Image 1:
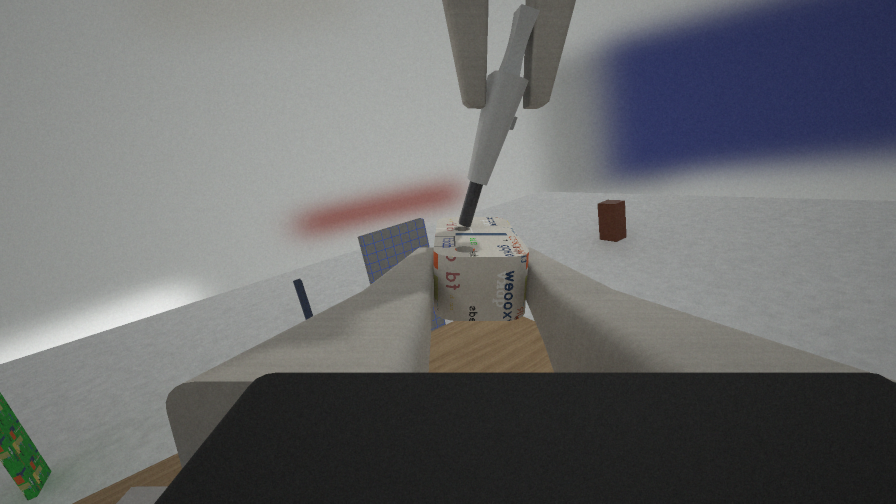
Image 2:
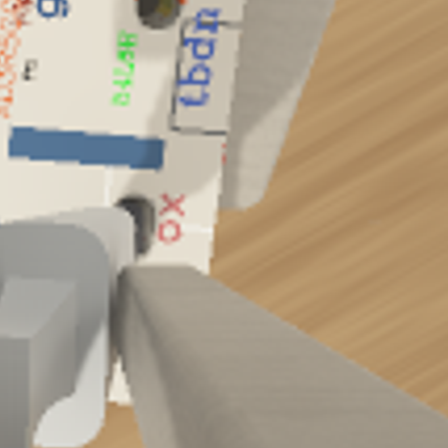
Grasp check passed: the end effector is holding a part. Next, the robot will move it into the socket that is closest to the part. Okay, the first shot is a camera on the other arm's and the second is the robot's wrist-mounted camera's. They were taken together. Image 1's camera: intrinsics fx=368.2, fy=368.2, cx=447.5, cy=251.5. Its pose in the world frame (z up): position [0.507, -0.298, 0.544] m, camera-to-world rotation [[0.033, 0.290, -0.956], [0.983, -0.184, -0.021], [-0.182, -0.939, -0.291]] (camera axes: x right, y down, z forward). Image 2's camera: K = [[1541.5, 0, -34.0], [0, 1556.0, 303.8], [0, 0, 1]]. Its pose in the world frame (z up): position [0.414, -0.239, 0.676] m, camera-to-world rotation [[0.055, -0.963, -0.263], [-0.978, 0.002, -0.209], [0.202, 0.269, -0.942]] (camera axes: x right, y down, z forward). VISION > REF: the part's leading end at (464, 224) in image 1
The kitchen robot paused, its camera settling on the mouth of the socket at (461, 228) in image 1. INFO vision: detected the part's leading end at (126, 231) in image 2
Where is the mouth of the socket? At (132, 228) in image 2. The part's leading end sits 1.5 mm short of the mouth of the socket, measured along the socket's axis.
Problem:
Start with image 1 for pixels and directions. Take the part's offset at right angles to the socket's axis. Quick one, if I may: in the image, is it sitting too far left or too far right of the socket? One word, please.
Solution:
right

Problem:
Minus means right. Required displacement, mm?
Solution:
1.0 mm
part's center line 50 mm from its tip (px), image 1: (506, 78)

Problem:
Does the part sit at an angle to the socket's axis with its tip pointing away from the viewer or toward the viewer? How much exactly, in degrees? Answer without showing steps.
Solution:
0°
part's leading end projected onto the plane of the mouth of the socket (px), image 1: (464, 228)
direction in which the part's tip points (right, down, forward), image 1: [-0.26, 0.92, 0.30]
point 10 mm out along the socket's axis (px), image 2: (144, 248)
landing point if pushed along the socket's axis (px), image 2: (124, 228)
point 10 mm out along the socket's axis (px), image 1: (462, 201)

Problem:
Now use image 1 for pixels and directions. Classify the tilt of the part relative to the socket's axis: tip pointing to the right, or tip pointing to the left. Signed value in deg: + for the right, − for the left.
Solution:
-15

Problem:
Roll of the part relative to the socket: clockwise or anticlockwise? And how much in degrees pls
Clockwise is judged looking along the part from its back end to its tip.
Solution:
anticlockwise, 4°
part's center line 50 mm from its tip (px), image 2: (40, 335)

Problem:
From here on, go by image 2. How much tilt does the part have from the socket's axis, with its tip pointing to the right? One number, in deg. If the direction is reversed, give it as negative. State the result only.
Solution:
15

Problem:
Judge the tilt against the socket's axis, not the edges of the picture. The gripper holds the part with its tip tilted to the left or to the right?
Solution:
The tip is tilted to the right.
